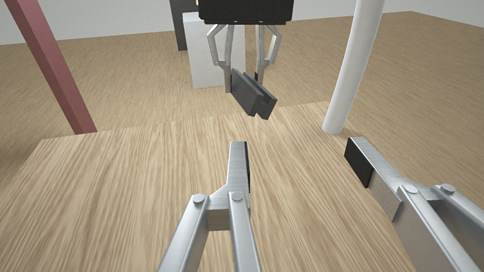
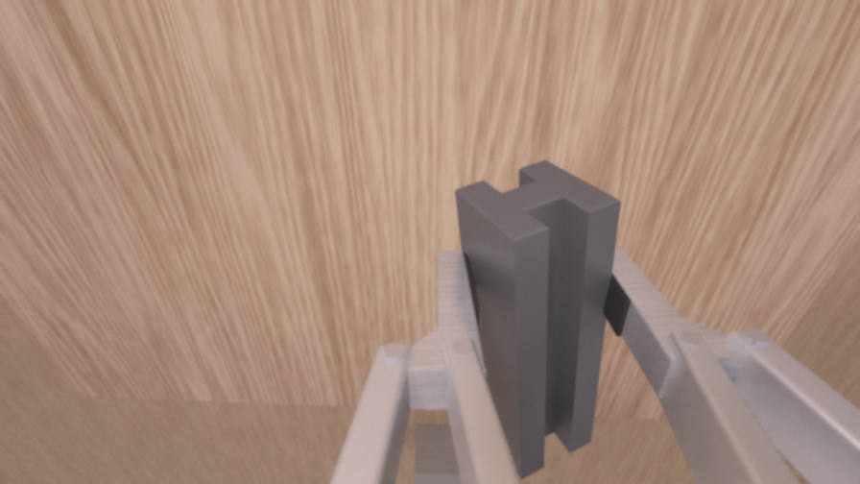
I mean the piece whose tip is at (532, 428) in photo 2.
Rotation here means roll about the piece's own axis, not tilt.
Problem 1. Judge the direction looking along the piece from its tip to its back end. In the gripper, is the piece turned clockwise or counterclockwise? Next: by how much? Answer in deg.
clockwise, 21°

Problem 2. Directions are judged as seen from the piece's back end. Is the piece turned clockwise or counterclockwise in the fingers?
counterclockwise

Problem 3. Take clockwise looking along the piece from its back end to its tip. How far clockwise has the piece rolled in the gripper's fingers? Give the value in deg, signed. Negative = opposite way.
-21
